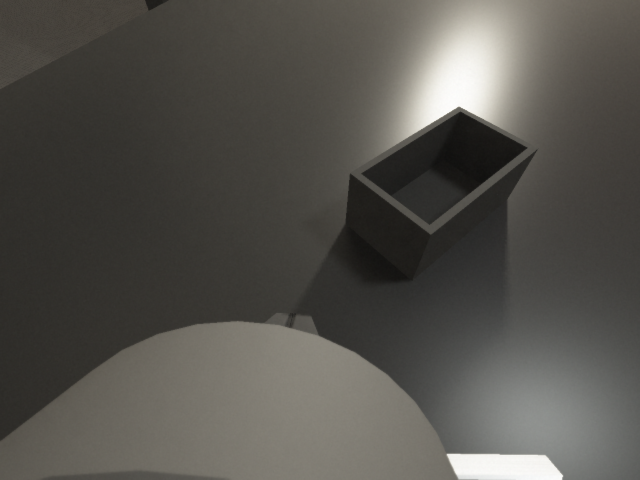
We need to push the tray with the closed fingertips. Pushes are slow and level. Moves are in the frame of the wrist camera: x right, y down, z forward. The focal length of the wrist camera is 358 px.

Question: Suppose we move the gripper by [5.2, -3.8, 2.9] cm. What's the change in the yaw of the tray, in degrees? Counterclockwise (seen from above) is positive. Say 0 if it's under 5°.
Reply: 0
